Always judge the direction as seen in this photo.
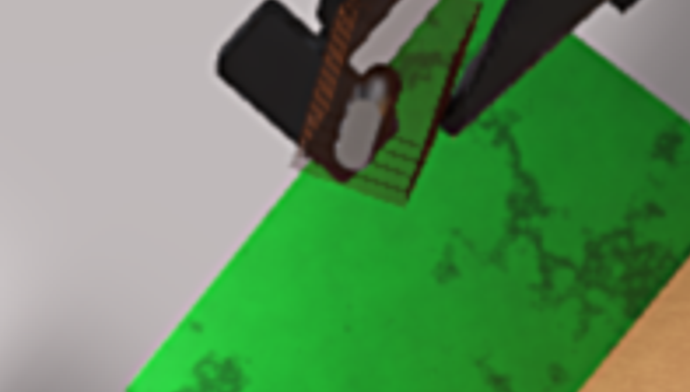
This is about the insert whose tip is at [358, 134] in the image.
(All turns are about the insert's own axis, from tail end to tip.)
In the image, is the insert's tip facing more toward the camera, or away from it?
Toward
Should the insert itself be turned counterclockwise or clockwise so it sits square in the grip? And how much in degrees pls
Clockwise, 24°
